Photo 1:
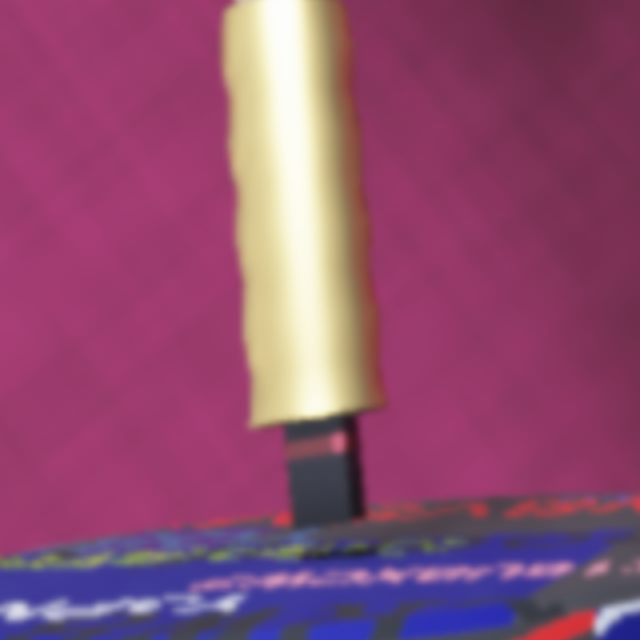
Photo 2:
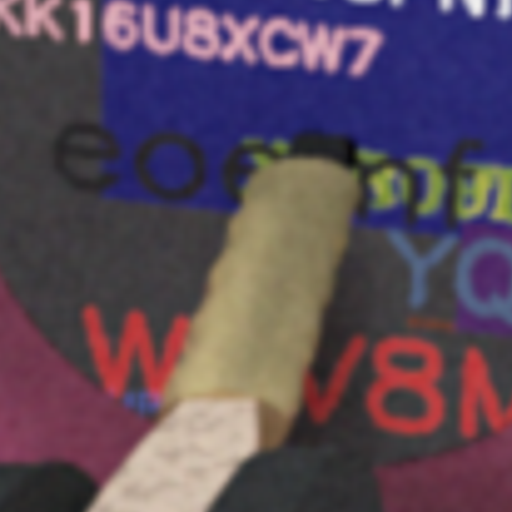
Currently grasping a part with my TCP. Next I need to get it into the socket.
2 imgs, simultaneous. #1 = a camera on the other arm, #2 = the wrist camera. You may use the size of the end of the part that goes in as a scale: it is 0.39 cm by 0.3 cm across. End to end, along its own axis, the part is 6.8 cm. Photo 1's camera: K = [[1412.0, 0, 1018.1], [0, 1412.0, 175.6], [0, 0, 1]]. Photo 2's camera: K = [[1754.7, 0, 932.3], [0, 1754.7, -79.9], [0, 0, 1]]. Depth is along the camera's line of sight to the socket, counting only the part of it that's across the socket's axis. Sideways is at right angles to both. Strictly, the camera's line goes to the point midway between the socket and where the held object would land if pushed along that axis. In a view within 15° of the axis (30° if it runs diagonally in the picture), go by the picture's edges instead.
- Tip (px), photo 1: [330, 525]
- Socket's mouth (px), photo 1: [339, 554]
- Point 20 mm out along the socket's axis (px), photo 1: [343, 206]
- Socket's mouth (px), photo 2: [327, 151]
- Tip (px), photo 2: [319, 146]
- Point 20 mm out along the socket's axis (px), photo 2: [226, 292]
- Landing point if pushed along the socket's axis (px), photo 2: [327, 135]
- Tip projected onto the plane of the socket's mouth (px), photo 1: [329, 558]
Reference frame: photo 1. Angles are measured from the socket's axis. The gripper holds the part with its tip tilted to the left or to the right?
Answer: The tip is tilted to the right.
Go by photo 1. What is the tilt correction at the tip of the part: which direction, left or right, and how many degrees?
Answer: Left, 5°
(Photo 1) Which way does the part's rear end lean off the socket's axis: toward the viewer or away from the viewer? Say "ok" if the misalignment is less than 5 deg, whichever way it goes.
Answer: Away
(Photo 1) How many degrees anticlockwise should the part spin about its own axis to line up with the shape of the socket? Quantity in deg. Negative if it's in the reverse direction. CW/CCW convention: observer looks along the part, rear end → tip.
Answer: -3
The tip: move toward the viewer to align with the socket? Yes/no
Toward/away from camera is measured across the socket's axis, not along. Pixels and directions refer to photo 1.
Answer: No
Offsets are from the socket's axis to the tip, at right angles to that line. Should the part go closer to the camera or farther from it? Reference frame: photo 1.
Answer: Farther
